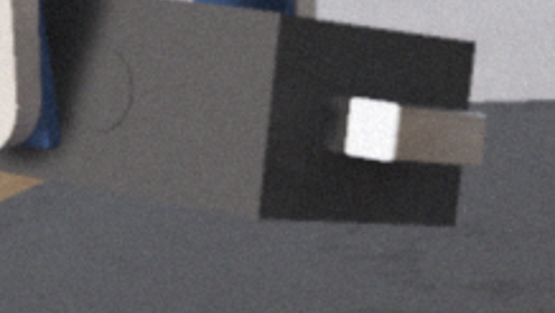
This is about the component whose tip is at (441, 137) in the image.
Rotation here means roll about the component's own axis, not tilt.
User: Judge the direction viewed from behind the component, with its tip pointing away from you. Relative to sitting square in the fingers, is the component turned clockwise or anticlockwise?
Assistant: anticlockwise

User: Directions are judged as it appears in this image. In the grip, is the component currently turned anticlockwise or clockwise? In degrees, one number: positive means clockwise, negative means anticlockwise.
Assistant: +16

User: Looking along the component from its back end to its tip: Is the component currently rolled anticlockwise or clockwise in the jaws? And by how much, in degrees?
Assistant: 16 degrees anticlockwise
